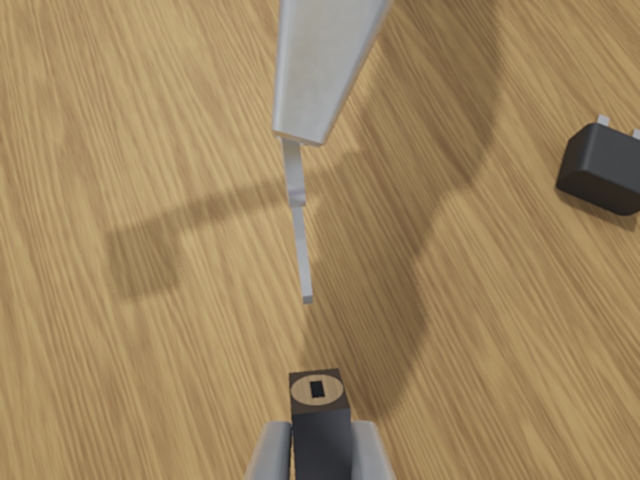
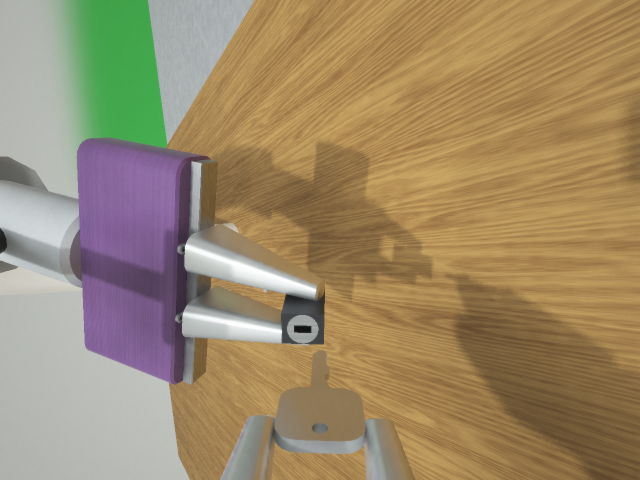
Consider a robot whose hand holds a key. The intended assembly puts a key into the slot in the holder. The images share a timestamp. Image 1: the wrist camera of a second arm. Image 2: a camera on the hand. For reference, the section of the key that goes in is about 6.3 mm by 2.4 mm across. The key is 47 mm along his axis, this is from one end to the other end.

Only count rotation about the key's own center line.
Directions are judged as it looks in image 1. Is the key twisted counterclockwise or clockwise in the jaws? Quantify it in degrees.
0.0°
